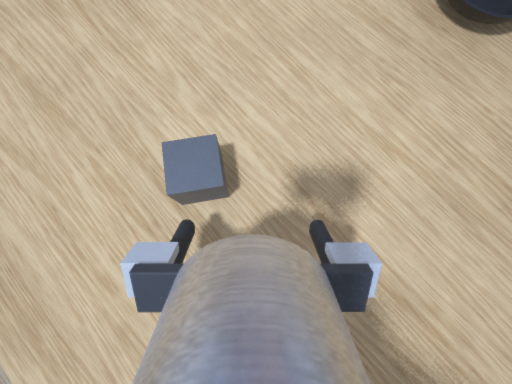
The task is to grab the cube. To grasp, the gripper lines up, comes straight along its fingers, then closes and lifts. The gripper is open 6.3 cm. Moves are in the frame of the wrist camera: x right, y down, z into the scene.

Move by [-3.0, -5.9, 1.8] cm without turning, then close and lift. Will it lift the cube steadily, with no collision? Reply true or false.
false
